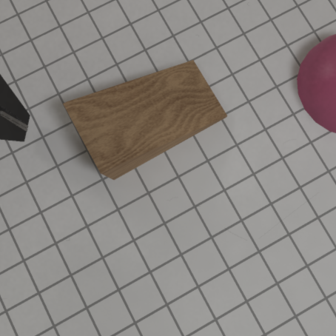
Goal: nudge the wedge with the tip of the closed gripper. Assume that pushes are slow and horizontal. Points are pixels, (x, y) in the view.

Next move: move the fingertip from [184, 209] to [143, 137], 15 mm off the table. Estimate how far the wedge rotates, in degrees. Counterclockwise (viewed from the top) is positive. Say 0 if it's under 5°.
0
